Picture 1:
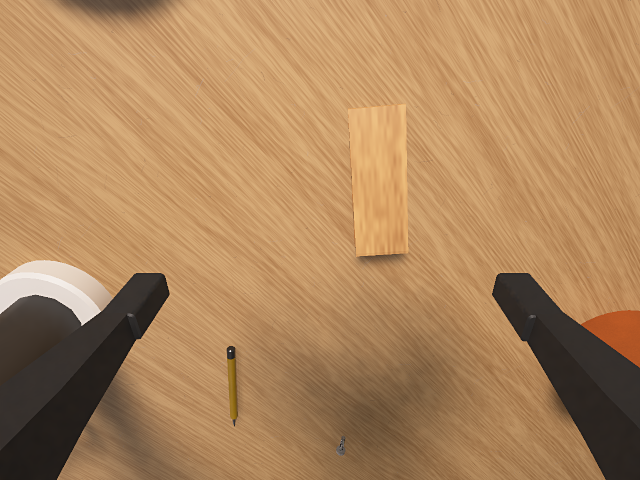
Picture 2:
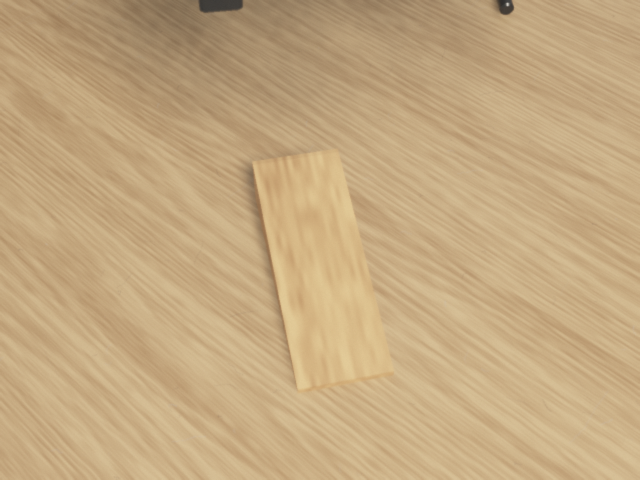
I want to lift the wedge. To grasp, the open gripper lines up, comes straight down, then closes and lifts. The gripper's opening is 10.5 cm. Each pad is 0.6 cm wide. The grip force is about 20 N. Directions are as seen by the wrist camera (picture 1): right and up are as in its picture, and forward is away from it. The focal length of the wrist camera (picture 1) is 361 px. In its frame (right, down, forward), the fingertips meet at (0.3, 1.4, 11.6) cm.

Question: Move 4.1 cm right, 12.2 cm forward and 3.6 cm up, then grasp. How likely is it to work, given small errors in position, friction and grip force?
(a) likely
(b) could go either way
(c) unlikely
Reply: a

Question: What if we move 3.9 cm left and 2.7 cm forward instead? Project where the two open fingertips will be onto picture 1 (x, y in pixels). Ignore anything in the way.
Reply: (99, 275) and (360, 275)

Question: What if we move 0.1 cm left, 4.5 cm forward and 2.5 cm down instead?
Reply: (207, 327) and (441, 328)

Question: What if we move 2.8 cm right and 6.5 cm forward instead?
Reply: (277, 268) and (487, 268)

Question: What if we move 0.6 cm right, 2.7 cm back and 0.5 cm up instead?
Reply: (147, 278) and (573, 277)

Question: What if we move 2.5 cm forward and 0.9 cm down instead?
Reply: (194, 299) and (462, 299)

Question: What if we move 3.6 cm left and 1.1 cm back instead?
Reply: (32, 288) and (388, 289)

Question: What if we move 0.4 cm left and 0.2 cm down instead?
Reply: (154, 290) and (479, 290)

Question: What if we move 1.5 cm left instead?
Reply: (123, 284) and (447, 284)
